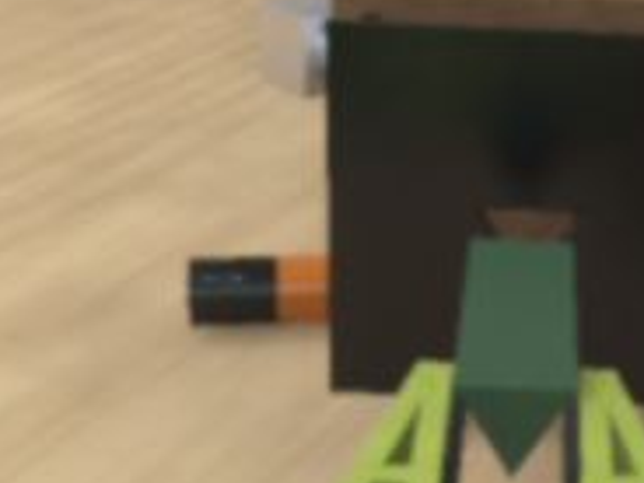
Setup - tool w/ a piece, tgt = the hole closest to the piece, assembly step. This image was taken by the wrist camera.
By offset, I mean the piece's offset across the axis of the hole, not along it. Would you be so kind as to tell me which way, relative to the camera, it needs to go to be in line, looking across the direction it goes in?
Away from the camera
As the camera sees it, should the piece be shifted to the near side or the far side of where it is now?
the far side
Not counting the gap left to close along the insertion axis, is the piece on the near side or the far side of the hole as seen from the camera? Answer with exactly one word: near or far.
near
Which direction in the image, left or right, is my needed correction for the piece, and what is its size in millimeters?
Right, 1.2 mm
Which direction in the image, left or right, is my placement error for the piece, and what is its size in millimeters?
Left, 1.2 mm
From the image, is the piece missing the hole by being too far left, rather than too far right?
Yes
